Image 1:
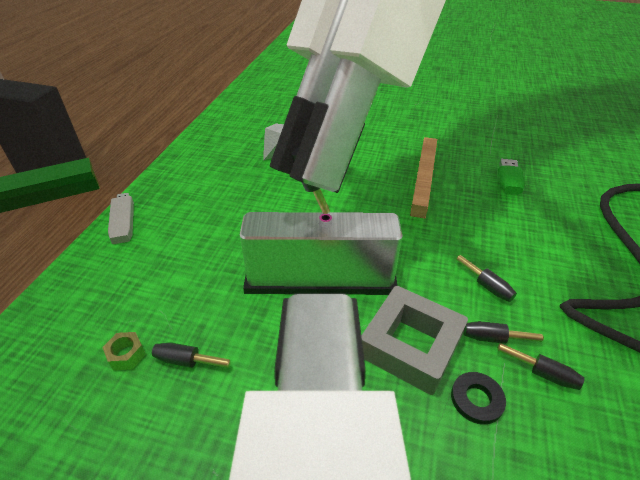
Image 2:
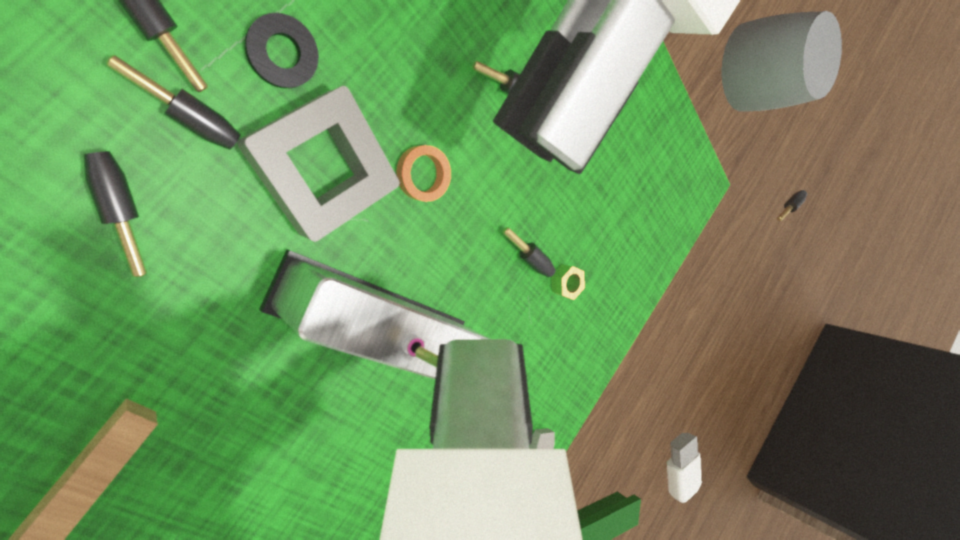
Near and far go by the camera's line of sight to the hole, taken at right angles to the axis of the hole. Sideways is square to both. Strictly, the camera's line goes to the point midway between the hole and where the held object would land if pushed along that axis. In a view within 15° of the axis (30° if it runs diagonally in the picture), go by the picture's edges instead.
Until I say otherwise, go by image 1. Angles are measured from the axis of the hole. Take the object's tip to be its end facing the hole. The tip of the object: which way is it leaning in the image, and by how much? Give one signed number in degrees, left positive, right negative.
-21°
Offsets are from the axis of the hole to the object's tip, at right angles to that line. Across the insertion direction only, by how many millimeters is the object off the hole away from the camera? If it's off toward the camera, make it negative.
+1 mm
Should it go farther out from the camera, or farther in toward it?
Farther in toward the camera, 1 mm.
